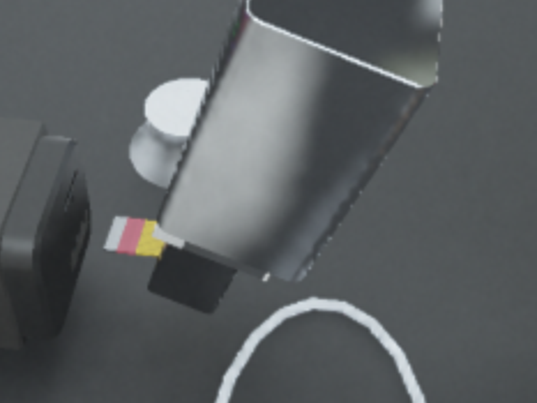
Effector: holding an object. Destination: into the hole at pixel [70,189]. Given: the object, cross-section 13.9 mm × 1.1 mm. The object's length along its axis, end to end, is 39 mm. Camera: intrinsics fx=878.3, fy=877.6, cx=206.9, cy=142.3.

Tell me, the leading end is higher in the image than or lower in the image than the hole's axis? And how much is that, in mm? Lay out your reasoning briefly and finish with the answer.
Leading end at [109, 233], hole at [70, 189]
Gap along the axis ≈ 11.3 mm
Pushed straight in, it lands at [75, 230]
Its miss has a component of 40.0 px down in the image
Scale that way ≈ 3.23 px/mm
Offset = 40.0 / 3.23 = 12.4 mm
Answer: lower, 12.4 mm
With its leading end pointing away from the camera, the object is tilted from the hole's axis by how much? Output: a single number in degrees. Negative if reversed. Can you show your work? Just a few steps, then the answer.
If it were straight, the object would be seen about 78° from end-on
It's seen about 75° from end-on
Its back end leans 78 - 75 = 3° closer to the camera, so its leading end points farther from the camera
Answer: 3
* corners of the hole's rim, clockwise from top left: [76, 169], [77, 174], [65, 210], [63, 205]
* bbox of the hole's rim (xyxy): [63, 169, 77, 210]
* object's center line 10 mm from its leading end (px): [140, 237]
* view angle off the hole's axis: 75 degrees
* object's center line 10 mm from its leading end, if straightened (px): [141, 236]
